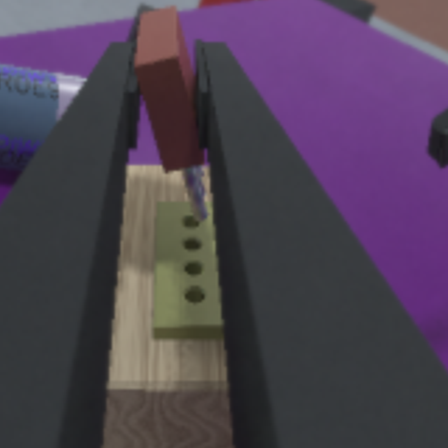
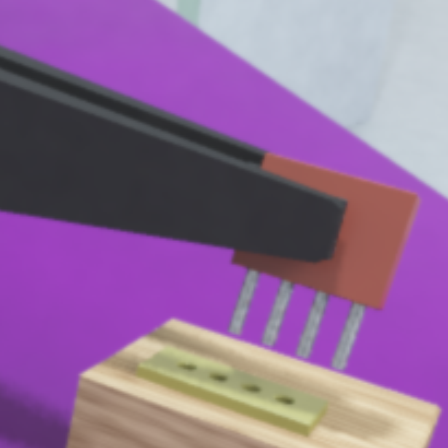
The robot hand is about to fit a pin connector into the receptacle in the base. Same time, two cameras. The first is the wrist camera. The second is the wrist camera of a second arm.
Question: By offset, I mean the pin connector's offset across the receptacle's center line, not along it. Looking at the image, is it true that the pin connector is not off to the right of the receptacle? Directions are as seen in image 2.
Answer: No
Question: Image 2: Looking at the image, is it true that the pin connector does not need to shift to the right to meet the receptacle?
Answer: Yes
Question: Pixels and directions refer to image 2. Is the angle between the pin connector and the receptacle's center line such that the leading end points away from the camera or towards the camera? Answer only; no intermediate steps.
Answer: towards
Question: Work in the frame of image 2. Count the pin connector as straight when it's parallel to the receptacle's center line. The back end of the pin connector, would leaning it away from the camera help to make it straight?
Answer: No
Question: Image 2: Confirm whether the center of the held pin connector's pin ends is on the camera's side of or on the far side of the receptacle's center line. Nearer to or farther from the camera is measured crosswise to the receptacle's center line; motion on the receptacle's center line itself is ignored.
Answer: camera's side
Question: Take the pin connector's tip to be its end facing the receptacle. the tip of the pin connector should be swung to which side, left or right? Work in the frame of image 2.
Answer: right
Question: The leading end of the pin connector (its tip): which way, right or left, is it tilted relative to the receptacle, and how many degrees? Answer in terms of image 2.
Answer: Left, 4.0°
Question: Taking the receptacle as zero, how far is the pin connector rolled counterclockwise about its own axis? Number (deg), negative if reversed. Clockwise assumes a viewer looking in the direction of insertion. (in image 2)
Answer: 0.0
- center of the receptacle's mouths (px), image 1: [192, 255]
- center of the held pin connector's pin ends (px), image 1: [198, 185]
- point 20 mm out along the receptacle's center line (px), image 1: [194, 175]
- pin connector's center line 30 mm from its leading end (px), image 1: [167, 69]
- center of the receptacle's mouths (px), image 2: [234, 382]
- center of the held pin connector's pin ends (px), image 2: [284, 350]
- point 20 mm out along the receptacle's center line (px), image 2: [254, 299]
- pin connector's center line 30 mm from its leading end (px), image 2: [329, 217]
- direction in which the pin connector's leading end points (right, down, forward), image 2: [-0.30, 0.94, 0.14]
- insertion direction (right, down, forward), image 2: [-0.18, 0.91, 0.37]
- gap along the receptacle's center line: 11.5 mm
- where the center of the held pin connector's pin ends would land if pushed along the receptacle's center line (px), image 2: [271, 397]
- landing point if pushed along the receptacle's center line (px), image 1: [197, 228]
